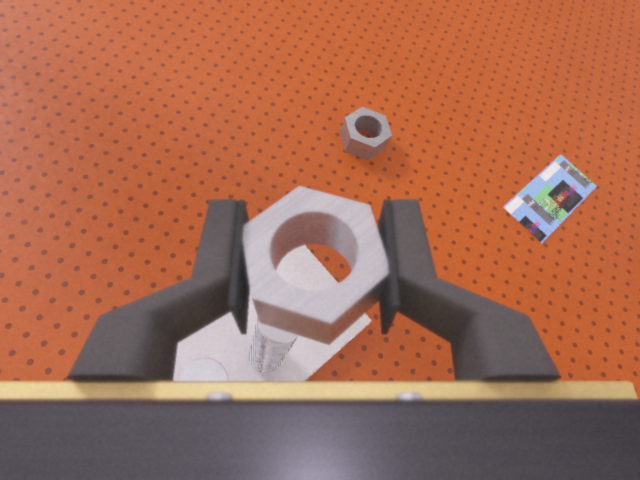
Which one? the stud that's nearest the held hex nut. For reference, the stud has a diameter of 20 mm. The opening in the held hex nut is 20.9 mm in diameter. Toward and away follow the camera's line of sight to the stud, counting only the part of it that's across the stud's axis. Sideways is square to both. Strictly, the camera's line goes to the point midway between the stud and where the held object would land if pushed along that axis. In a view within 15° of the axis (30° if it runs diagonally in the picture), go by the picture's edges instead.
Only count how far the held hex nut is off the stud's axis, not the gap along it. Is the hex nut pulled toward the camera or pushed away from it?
pulled
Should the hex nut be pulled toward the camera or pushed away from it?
pushed
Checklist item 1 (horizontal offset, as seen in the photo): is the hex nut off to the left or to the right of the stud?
Right
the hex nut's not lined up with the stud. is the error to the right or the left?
to the right
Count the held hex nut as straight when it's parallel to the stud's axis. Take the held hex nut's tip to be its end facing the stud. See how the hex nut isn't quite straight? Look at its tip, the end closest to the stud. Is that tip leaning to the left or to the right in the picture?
Right
